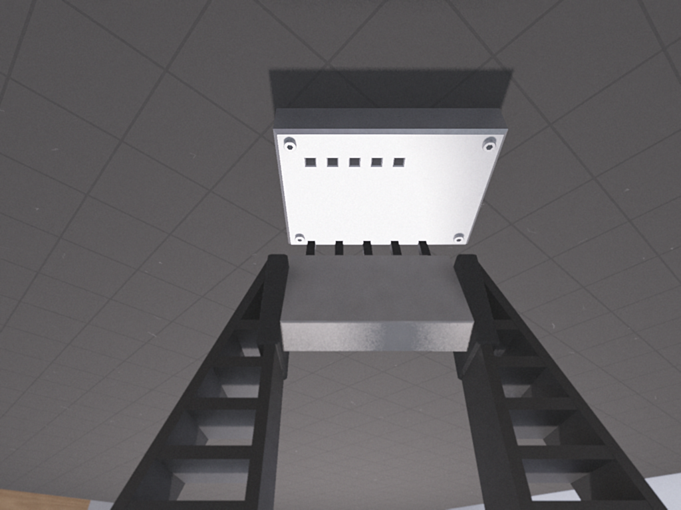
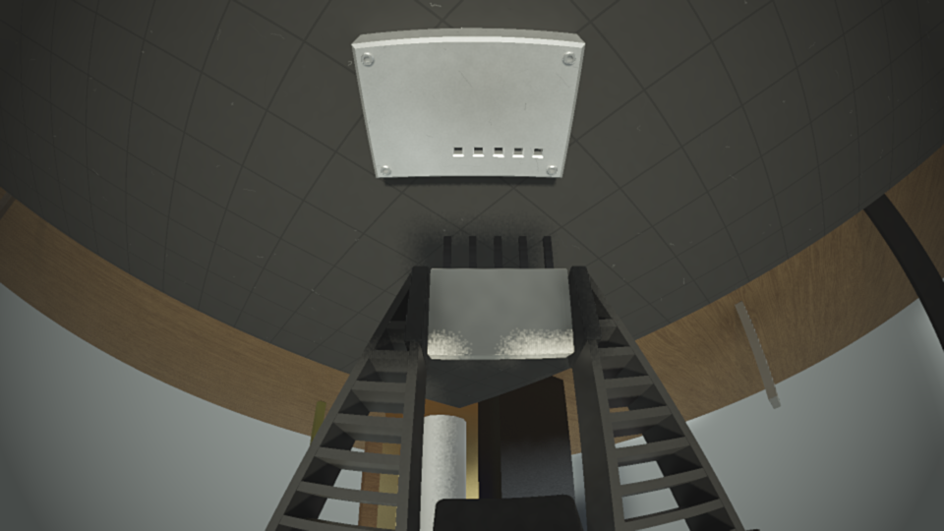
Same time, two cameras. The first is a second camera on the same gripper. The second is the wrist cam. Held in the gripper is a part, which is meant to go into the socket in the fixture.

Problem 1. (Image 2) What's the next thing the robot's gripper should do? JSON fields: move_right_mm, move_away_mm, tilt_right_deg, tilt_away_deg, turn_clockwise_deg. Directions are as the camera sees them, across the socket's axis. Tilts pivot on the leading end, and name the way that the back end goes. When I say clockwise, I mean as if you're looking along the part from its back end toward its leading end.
{"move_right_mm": 2.8, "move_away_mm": -4.4, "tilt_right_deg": 2, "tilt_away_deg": -17, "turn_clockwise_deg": 0}
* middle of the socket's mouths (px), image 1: (354,162)
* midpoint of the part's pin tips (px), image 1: (366,243)
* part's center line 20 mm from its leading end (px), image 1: (371,286)
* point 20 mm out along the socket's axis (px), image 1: (356,200)
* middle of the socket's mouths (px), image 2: (498,151)
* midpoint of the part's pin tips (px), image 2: (497,237)
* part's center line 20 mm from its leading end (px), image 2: (499,297)
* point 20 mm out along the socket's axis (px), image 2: (501,182)
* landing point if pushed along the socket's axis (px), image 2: (492,161)
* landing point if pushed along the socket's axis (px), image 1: (361,151)
